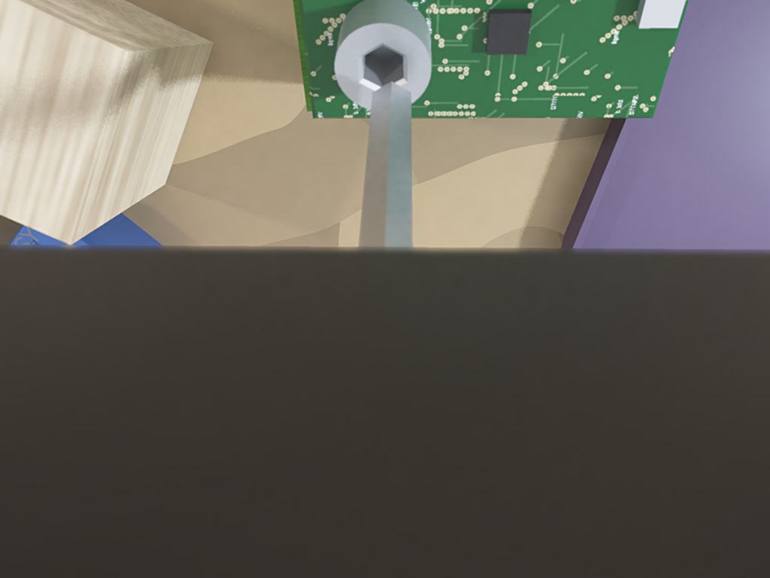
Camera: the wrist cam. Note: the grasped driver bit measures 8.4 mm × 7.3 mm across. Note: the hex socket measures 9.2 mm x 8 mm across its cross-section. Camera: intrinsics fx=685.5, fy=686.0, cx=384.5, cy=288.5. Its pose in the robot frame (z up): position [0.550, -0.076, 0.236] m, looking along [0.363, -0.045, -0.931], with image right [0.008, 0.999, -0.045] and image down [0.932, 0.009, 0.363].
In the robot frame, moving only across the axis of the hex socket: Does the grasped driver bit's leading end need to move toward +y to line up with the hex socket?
No
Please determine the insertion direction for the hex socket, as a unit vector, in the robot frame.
[-0.44, 0.00, -0.90]
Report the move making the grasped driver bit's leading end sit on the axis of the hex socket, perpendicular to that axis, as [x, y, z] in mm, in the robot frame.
[-2.6, -1.9, 1.3]
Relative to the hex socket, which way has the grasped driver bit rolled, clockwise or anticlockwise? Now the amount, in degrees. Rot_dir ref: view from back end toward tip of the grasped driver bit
1° clockwise
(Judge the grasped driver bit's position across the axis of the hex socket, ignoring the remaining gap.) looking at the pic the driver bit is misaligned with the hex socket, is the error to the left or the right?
to the right
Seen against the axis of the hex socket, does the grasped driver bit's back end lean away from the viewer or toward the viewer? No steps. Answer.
Toward
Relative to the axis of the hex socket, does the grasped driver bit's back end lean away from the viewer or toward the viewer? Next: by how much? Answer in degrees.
7° toward
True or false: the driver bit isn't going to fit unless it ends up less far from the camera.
True
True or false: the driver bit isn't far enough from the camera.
False
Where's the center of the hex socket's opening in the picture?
(382, 69)
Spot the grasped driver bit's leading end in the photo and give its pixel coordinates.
(391, 101)
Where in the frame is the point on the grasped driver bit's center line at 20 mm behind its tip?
(389, 154)
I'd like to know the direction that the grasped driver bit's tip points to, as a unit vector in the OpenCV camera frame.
[0.03, -0.65, 0.76]
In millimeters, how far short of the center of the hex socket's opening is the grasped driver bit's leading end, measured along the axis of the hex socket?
6.6 mm
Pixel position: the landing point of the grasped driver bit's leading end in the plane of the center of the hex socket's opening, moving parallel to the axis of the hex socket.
(392, 83)
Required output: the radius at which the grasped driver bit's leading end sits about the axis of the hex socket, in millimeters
3.5
